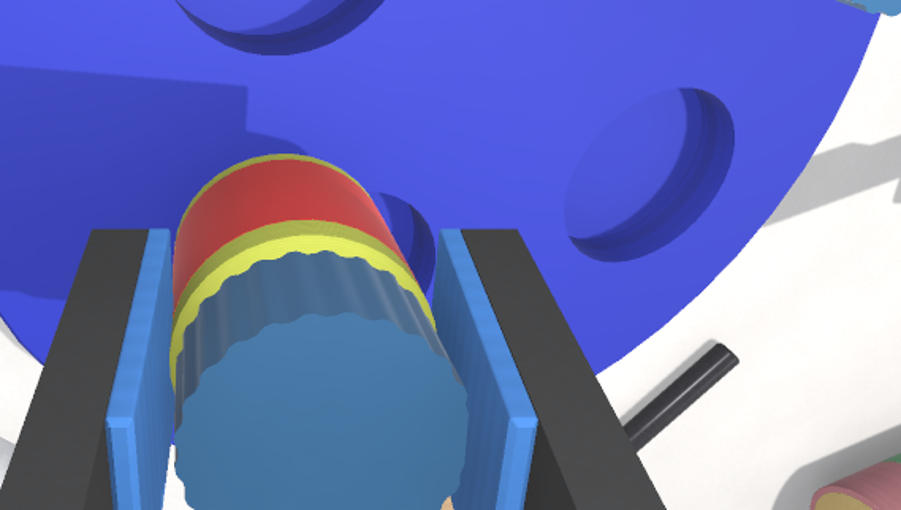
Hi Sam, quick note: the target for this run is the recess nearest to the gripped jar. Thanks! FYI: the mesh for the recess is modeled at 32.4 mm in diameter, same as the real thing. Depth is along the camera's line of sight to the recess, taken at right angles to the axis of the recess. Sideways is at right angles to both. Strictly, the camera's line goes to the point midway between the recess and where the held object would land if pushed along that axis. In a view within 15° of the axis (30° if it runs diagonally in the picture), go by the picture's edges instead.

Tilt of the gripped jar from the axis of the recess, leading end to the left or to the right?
Right
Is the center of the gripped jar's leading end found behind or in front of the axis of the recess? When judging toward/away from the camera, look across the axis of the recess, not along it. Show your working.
Leading end at [279, 247], recess at [337, 285]
Gap along the axis ≈ 4.6 mm
Pushed straight in, it lands at [268, 228]
Its miss has a component of 84.3 px toward the viewer
Scale that way ≈ 5.26 px/mm
Offset = 84.3 / 5.26 = 16.0 mm
Final answer: In front
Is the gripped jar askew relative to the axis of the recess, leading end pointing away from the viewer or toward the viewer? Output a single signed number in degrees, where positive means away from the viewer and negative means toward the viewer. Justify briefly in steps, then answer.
Leading end at [279, 247]
30 mm back along its center line: [308, 376]
If it were straight, that would be at [374, 411]
The difference has a component of 53.9 px toward the viewer
At about 6.55 px/mm, that's 53.9 / 6.55 = 8.2 mm
Its tail end leans asin(8.2 / 30) = 16° that way, so its leading end points away from the viewer
Final answer: 16
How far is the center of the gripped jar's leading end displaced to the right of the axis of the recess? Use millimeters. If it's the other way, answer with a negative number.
-4.2
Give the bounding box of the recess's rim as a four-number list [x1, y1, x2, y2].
[233, 191, 435, 370]
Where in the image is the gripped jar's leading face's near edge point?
[237, 174]
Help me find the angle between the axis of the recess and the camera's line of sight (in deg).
45°
